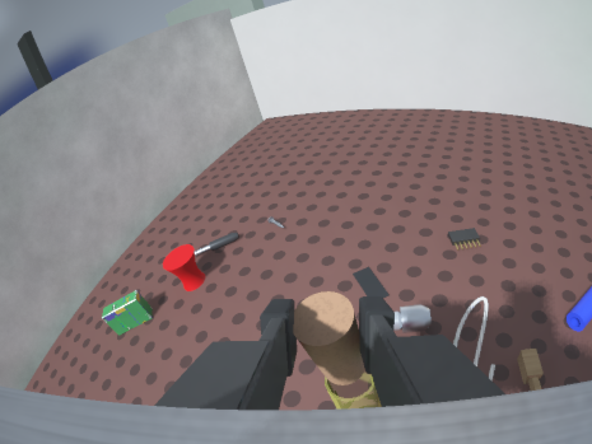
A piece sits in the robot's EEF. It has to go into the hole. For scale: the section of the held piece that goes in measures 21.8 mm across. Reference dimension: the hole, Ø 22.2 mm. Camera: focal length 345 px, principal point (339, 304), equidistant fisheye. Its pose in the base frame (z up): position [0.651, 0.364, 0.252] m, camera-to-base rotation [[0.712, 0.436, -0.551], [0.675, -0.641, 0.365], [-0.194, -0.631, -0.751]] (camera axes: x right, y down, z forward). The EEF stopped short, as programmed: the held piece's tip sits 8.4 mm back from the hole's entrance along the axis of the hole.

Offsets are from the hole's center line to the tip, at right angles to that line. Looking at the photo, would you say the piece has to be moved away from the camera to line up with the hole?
No
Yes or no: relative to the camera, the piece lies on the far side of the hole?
Yes
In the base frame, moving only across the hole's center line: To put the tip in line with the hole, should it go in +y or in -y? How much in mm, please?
-y, 0.4 mm
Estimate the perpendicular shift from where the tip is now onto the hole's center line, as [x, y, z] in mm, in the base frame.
[2.0, -0.4, 0.0]
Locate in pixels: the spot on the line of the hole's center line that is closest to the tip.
(347, 367)
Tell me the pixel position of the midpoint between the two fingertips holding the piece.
(327, 325)
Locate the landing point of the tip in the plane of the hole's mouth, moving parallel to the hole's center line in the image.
(347, 373)
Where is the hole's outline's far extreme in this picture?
(343, 357)
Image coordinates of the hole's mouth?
(350, 376)
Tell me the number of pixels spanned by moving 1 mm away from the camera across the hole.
1.9
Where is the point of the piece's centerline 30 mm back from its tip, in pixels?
(327, 329)
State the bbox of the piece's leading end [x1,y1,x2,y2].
[323, 345, 366, 385]
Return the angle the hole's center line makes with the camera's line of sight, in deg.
29°
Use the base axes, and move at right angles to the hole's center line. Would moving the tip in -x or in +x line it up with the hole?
+x
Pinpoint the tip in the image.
(344, 365)
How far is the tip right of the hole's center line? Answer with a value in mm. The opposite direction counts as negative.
-0.6
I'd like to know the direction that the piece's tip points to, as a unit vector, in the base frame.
[-0.02, 0.06, -1.00]
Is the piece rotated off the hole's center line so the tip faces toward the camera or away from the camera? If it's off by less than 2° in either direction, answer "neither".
Away
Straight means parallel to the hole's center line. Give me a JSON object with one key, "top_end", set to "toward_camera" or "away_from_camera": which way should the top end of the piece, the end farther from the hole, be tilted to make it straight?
{"top_end": "away_from_camera"}
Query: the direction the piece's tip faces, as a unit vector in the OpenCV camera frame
[0.22, 0.58, 0.78]
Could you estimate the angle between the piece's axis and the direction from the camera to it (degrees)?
29°
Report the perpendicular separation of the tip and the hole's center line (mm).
2.0 mm
